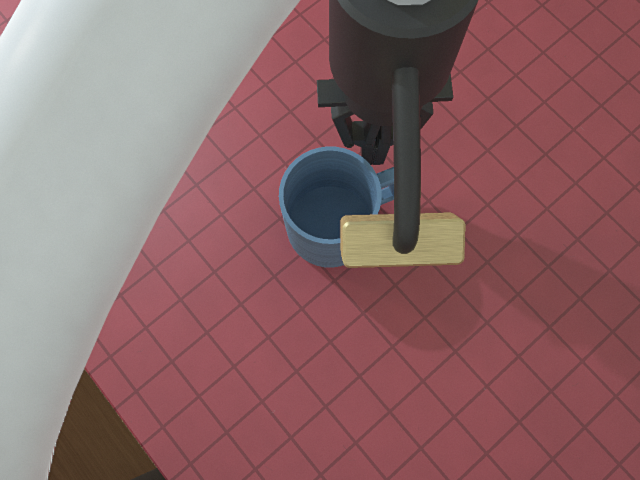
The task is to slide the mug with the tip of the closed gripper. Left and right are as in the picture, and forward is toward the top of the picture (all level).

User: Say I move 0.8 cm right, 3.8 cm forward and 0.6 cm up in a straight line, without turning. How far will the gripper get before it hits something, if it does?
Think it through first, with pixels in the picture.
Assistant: Path of the gripper's tip: [371, 156] to [380, 111]
Height above the table: 5.6 cm to 6.2 cm
Nothing is in the way.
Answer: All the way
